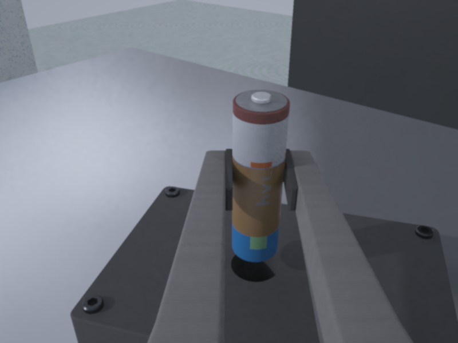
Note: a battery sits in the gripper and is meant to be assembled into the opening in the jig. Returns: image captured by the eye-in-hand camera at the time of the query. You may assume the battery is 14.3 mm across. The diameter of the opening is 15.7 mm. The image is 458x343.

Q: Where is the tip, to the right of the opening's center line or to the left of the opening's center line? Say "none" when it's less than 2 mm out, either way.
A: none

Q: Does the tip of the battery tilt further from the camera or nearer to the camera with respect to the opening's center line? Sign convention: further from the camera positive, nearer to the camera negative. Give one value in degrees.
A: 3

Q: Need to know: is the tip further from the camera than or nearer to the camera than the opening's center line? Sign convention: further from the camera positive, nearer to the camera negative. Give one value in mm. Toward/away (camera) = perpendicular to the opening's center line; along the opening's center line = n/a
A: -0.2

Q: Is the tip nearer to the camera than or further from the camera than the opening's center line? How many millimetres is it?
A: nearer, 0.2 mm

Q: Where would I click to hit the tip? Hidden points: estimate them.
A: [254, 246]

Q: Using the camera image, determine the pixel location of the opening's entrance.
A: [255, 264]

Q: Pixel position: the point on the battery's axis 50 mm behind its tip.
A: [261, 100]

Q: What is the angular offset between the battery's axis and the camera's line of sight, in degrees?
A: 46 deg

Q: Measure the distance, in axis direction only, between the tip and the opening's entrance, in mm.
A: 7.8 mm

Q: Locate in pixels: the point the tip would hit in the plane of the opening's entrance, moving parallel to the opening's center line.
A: [254, 264]

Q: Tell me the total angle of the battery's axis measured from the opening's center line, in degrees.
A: 3 deg
